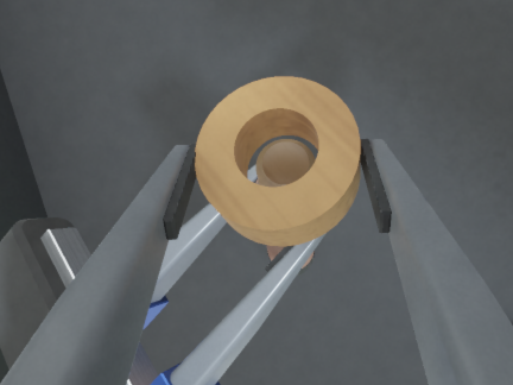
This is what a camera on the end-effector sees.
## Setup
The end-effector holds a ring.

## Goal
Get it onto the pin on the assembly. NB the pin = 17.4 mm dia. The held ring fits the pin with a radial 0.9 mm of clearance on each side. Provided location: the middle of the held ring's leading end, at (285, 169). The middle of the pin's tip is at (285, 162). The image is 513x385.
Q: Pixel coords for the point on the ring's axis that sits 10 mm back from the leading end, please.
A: (278, 153)
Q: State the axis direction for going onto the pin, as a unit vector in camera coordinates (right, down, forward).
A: [0.00, 0.55, 0.83]
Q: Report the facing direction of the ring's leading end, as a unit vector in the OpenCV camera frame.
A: [0.12, 0.53, 0.84]
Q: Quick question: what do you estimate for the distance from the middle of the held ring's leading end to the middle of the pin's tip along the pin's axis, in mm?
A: 14.2
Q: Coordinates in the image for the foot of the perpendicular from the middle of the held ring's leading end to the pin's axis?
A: (284, 139)
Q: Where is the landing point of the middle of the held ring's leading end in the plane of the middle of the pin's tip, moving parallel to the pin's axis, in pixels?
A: (286, 190)
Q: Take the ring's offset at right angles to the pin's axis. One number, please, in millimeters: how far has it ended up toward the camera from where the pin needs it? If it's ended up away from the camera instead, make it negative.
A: +8.4 mm
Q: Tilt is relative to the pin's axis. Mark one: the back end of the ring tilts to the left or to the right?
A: left
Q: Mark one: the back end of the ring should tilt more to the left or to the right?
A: right
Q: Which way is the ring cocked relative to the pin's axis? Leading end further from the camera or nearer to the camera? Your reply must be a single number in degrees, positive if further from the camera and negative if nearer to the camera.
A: 1
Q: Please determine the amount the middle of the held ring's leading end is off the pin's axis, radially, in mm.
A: 8.4
